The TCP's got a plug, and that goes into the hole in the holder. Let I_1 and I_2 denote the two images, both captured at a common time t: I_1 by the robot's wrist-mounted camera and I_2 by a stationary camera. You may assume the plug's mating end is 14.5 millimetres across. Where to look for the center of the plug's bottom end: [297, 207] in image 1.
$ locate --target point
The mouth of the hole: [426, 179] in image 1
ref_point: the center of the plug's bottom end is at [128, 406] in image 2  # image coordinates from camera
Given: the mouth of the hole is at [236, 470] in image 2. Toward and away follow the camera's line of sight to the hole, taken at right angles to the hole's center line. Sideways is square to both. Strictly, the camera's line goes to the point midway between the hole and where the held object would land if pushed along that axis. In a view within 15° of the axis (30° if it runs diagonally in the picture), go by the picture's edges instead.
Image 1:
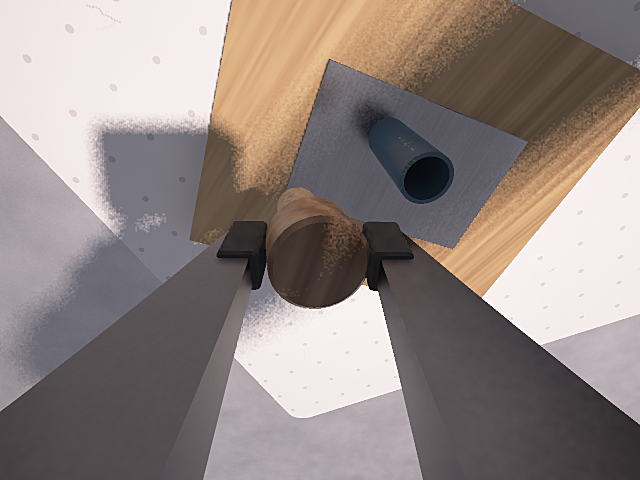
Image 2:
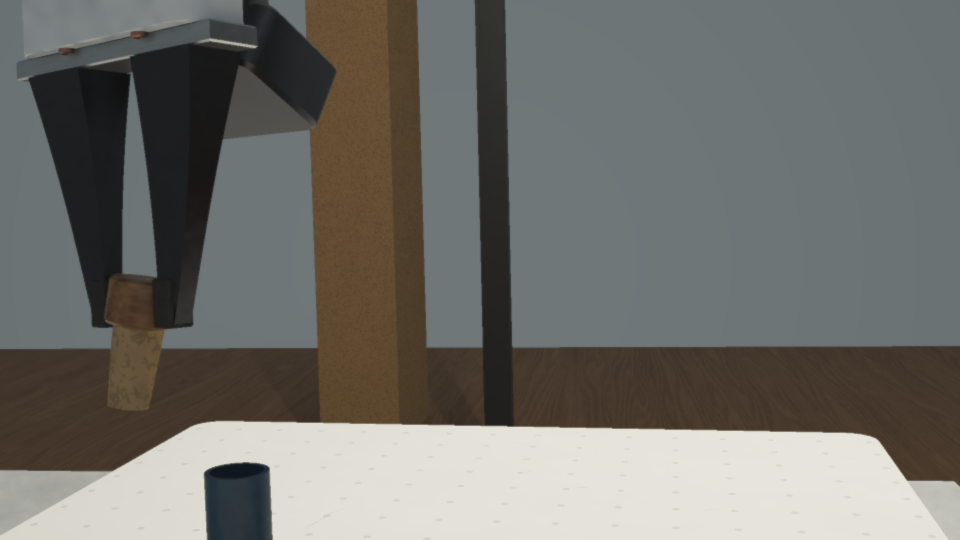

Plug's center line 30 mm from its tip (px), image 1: [313, 249]
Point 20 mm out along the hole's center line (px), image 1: [451, 204]
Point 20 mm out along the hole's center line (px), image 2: [233, 399]
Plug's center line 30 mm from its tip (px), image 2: [141, 306]
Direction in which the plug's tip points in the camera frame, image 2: [-0.15, 0.99, 0.04]
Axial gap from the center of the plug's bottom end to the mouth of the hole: 14 mm
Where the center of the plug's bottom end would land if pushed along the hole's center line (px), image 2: [130, 452]
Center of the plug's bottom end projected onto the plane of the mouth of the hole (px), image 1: [296, 188]
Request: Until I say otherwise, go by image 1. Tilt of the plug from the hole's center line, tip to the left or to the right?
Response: Left
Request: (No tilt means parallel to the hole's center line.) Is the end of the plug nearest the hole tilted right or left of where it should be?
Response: left
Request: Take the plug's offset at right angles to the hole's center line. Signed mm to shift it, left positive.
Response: -39 mm
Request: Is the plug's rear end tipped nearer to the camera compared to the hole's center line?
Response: Yes
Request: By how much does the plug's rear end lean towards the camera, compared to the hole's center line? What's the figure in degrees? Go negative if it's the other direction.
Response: 4
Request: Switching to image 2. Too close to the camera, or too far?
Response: Too far.
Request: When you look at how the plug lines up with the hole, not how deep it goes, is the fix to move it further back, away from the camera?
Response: No
